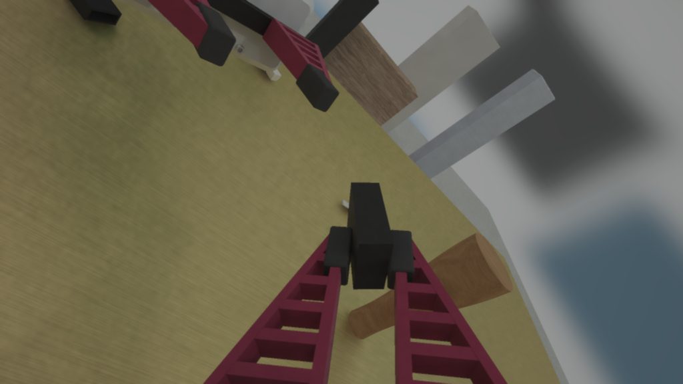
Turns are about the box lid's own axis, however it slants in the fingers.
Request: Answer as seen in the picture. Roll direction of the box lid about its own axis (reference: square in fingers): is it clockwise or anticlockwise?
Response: clockwise

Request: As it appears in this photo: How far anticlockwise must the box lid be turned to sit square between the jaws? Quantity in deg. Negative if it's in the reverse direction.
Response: +4

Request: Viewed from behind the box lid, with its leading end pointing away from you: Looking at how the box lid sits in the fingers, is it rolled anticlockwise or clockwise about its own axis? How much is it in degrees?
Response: 4 degrees clockwise

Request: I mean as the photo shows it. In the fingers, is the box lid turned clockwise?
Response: yes
